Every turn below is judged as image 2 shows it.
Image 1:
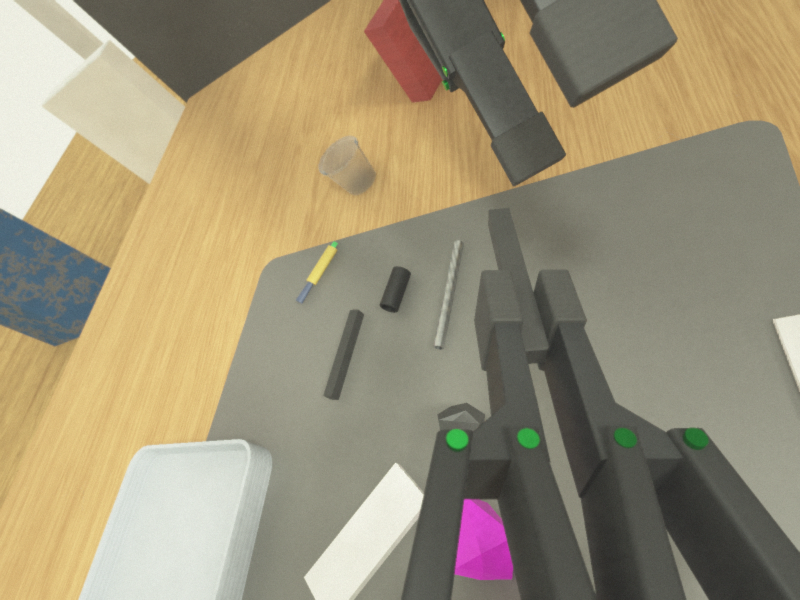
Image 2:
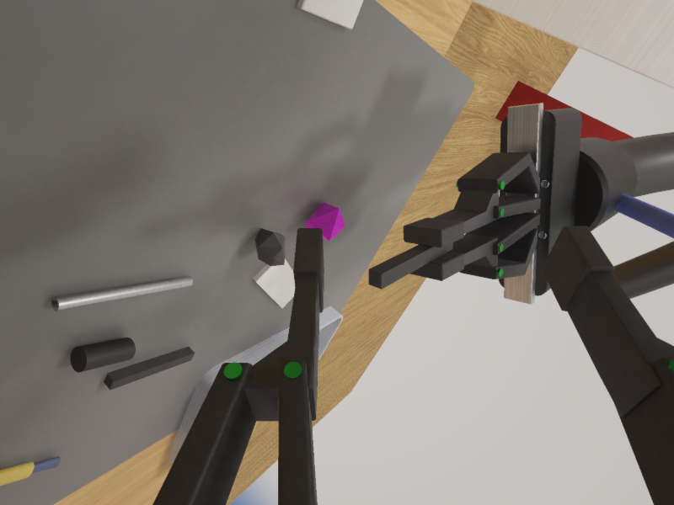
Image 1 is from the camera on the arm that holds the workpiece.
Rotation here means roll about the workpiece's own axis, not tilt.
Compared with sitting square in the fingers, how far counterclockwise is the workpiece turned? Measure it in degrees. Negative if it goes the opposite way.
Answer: -6

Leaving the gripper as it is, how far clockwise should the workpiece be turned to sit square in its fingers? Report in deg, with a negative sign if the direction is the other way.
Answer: -6
